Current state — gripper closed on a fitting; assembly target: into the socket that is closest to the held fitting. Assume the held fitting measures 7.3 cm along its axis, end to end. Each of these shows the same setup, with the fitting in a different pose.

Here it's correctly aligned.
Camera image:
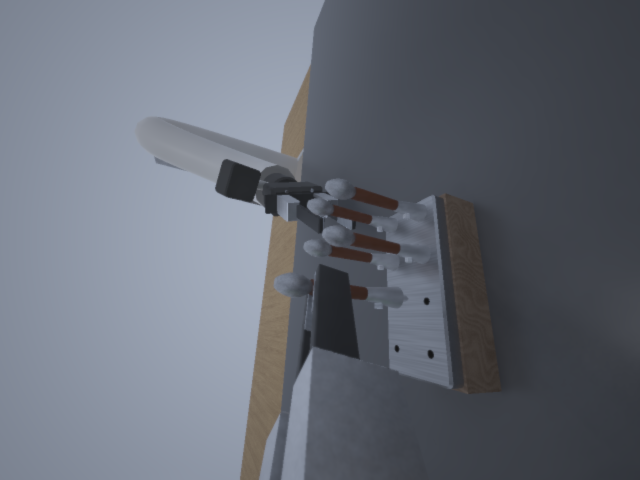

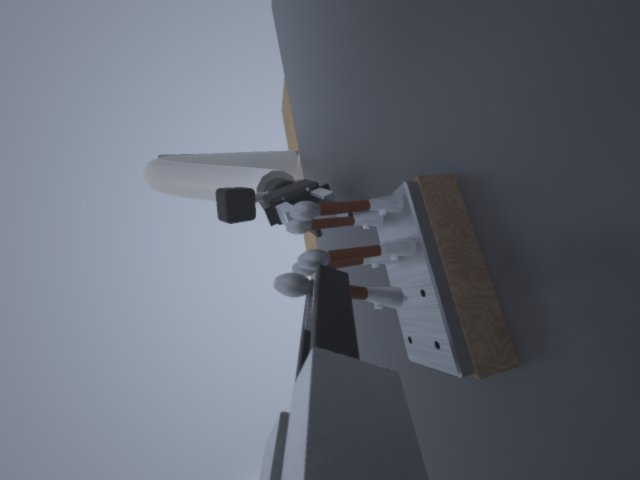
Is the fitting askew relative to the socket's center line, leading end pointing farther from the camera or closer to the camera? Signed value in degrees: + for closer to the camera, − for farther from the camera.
-13.4
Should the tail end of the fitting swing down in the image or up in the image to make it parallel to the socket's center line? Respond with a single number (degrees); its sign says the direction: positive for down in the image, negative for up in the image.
13.7
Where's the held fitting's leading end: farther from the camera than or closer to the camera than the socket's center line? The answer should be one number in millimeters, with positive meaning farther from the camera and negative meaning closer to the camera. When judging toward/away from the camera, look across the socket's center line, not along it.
0.0
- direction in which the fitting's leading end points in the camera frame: [0.90, 0.19, 0.38]

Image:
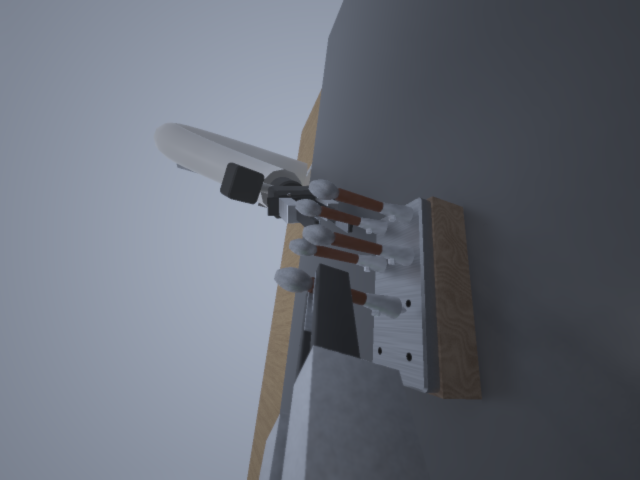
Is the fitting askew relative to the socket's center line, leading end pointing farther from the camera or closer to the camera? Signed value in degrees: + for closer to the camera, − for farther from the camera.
-3.3
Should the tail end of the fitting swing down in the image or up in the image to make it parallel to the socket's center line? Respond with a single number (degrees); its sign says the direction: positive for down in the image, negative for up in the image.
5.1
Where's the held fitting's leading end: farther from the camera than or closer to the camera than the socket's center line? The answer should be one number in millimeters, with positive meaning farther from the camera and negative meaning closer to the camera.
-3.7
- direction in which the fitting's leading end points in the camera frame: [0.88, 0.31, 0.36]

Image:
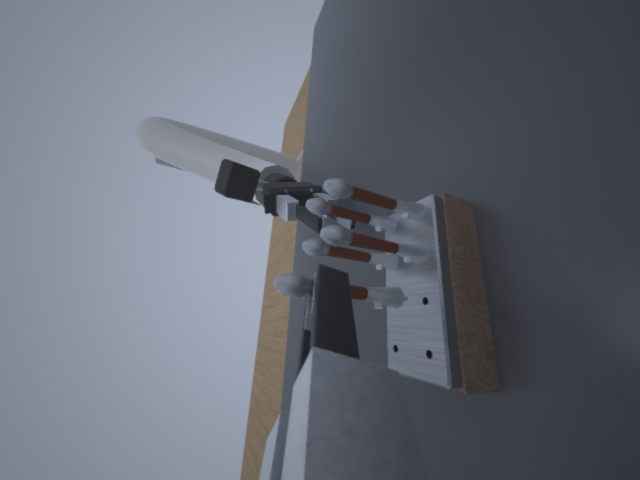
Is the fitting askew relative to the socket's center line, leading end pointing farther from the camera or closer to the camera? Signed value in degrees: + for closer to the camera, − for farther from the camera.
-0.1
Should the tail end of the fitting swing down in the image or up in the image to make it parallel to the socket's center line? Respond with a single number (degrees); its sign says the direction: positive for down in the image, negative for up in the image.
0.0
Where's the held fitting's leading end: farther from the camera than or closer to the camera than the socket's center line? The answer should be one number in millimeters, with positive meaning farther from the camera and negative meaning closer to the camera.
0.1
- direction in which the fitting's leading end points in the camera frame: [0.90, 0.19, 0.38]

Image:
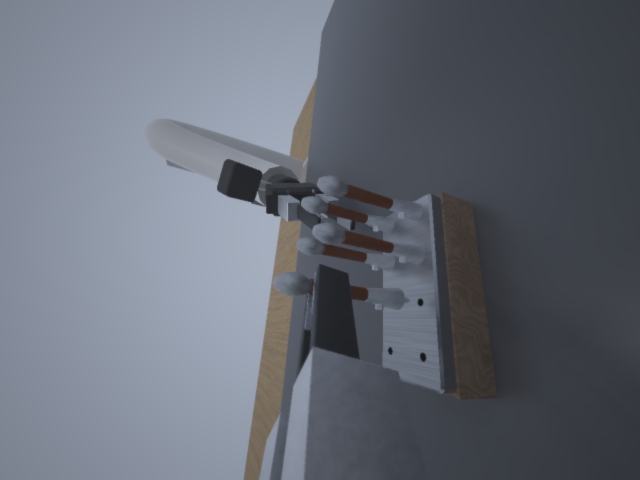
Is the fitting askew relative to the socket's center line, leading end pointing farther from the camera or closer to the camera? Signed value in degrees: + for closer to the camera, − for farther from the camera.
0.0
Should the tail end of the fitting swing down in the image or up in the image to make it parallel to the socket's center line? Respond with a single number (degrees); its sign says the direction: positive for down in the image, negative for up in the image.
-0.3
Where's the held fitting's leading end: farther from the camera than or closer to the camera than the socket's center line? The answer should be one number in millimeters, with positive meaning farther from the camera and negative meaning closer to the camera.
0.0
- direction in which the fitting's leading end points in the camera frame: [0.91, 0.20, 0.35]

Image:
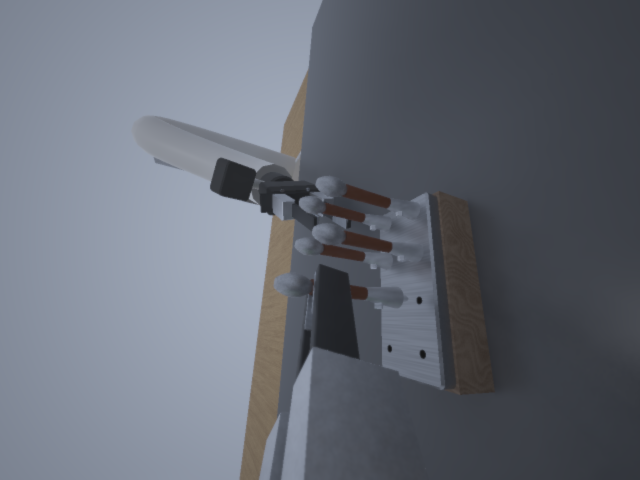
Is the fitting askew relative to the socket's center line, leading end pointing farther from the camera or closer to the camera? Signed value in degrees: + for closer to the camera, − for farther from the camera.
0.0
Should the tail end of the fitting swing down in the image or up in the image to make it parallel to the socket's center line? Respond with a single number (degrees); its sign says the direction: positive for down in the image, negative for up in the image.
0.0
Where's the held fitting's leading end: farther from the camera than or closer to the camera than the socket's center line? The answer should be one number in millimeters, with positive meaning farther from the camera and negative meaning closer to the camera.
0.1
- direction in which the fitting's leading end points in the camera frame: [0.90, 0.19, 0.38]
